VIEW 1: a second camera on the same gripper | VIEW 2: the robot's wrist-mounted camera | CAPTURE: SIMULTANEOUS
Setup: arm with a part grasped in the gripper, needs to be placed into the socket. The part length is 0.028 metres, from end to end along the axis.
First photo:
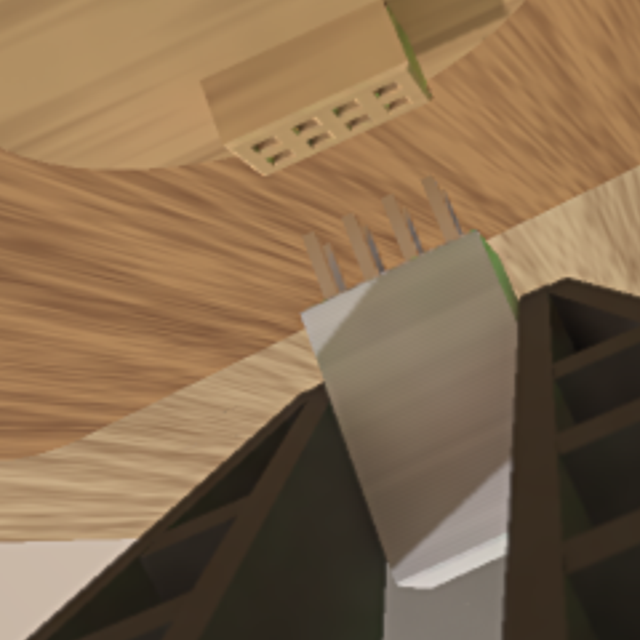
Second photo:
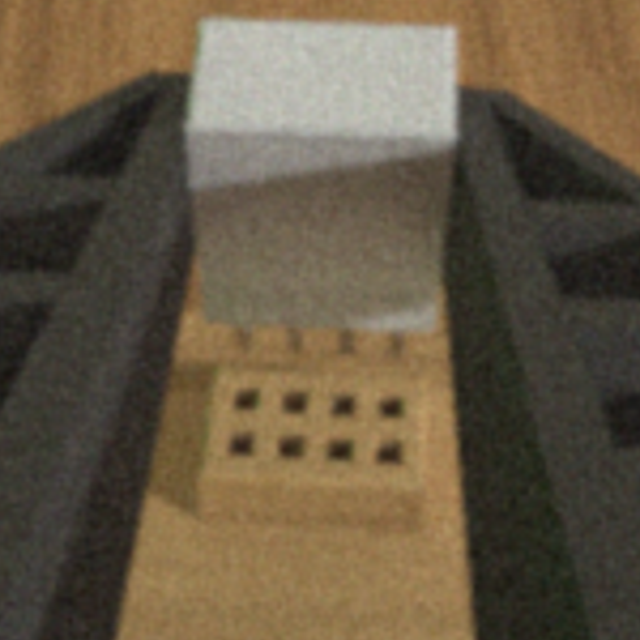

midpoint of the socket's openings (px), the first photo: (333, 124)
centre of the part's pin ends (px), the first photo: (375, 214)
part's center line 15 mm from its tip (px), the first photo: (441, 381)
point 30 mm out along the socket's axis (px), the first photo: (471, 479)
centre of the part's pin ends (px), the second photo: (321, 323)
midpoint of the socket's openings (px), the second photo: (315, 423)
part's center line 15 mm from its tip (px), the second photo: (322, 202)
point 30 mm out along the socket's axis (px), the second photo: (327, 150)
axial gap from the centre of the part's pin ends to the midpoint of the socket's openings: 7 mm
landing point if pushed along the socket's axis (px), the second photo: (319, 379)
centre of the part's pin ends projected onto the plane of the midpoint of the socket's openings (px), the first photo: (345, 137)
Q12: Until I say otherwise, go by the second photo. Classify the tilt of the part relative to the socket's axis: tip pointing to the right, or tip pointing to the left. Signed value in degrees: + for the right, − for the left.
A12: +1
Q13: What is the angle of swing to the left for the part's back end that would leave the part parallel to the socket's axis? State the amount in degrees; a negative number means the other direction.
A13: -1
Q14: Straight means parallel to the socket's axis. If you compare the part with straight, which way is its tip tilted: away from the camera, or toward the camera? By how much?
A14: Away from the camera, 4 degrees
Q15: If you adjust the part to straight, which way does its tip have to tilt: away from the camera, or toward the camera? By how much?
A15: Toward the camera, 4 degrees
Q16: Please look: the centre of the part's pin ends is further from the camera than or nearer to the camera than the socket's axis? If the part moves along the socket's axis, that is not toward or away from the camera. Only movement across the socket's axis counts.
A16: further
